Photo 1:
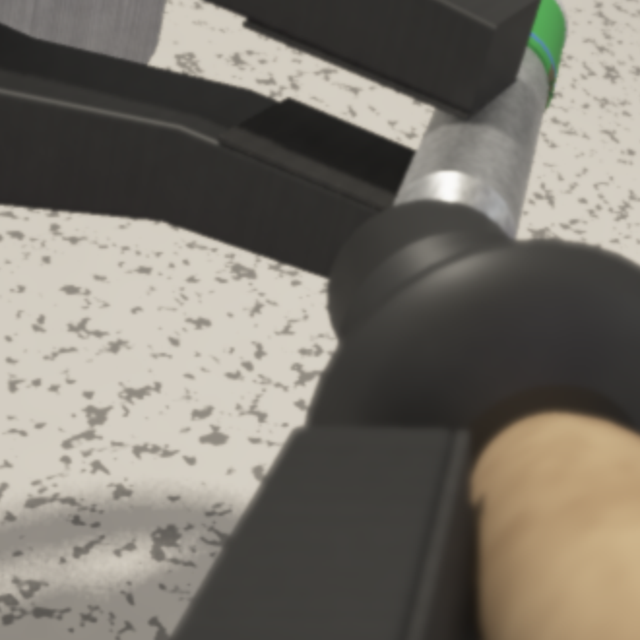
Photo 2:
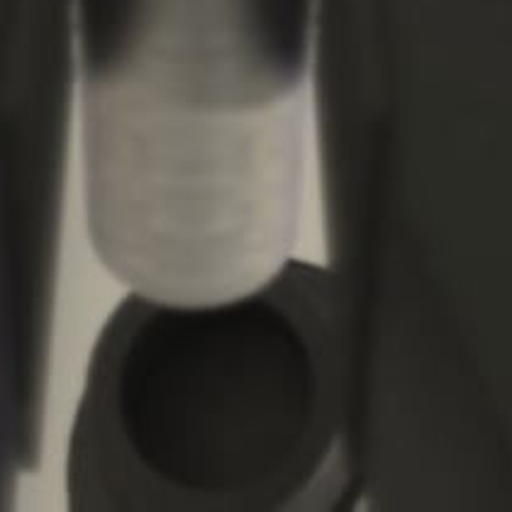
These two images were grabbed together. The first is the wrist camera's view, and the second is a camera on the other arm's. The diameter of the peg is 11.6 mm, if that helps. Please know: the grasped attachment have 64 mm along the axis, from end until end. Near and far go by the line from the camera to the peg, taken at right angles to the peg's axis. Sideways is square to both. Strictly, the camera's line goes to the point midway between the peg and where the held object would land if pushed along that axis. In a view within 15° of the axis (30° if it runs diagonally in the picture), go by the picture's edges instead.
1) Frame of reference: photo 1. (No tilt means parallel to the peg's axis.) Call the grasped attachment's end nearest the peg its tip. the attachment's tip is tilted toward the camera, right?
no
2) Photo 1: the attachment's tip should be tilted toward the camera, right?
yes
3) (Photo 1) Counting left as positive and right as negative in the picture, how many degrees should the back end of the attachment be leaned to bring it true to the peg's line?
19°
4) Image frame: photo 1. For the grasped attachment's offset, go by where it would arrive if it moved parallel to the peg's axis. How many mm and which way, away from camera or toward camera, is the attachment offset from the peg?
1.4 mm toward the camera.
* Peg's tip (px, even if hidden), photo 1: (449, 241)
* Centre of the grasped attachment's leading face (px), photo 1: (426, 292)
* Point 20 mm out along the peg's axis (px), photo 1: (418, 338)
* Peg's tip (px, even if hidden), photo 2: (193, 235)
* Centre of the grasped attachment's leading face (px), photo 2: (215, 387)
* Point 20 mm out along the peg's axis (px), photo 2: (191, 427)
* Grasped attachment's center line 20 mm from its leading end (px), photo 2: (251, 446)
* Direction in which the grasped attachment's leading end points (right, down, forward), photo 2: [-0.11, -0.49, -0.87]
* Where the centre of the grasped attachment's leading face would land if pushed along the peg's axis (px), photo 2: (218, 242)
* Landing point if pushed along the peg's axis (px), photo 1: (448, 225)
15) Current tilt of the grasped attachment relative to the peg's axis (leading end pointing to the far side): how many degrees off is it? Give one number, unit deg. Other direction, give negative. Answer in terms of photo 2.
-20
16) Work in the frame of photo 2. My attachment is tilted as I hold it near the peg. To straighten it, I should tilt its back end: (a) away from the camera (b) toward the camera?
b
